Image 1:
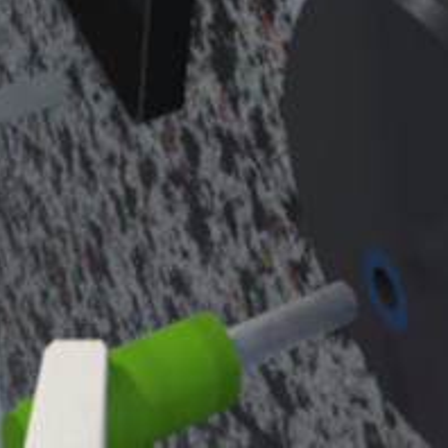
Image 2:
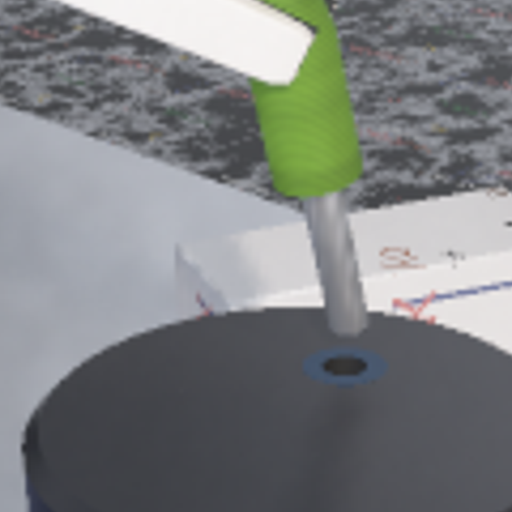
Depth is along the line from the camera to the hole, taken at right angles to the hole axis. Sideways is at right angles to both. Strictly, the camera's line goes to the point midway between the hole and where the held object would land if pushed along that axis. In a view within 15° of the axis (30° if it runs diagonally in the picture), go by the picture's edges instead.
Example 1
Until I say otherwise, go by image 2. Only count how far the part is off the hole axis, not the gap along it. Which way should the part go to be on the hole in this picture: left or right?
left
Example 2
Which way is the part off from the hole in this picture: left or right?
right
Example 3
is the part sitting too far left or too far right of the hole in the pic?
too far right
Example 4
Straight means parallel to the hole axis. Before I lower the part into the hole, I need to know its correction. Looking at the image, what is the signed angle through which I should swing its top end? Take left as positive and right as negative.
-9°
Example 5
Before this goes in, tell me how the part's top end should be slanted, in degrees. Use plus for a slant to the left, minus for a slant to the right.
-9°
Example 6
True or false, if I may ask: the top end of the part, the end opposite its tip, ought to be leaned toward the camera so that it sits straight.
False
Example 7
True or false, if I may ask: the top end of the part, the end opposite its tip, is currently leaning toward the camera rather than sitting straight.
True
